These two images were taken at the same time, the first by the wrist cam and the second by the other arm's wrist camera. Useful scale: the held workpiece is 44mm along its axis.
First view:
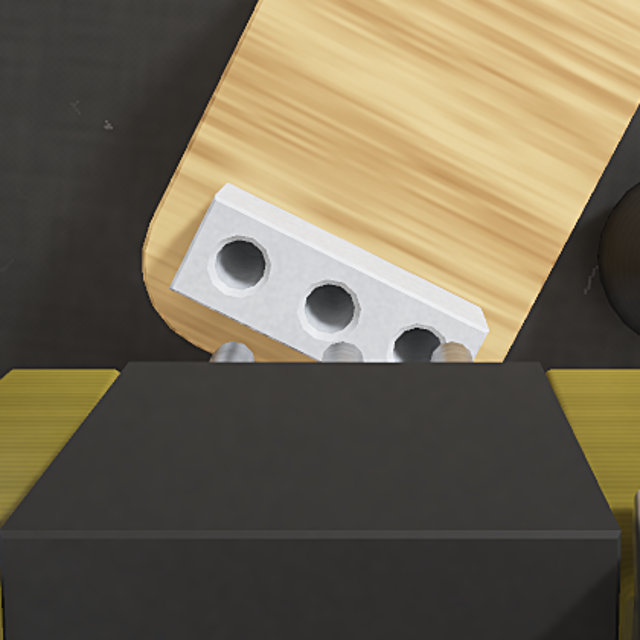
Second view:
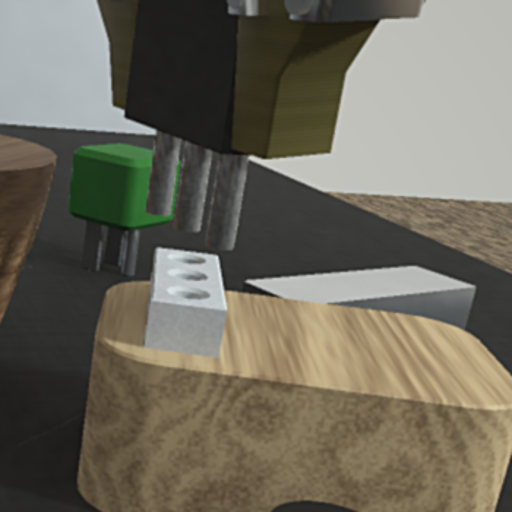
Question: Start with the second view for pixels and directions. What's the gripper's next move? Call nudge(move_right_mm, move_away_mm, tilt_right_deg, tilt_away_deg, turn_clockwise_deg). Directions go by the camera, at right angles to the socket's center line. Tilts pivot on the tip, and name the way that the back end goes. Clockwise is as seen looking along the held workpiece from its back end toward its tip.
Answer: nudge(1.5, 3.2, 0, 0, 27)
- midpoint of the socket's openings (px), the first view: (329, 310)
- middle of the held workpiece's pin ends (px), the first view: (342, 362)
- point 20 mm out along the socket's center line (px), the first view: (316, 376)
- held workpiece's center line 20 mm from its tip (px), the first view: (332, 449)
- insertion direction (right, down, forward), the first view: [0.00, -0.08, 1.00]
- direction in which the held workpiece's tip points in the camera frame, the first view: [0.00, -0.08, 1.00]
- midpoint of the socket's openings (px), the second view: (187, 274)
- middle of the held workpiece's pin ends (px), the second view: (186, 228)
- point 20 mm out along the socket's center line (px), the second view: (204, 166)
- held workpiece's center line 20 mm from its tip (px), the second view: (203, 115)
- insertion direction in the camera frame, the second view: [-0.10, 0.93, 0.35]
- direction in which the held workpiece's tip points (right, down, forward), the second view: [-0.10, 0.93, 0.35]
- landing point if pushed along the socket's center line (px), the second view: (179, 277)
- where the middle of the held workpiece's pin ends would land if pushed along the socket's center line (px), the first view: (345, 333)
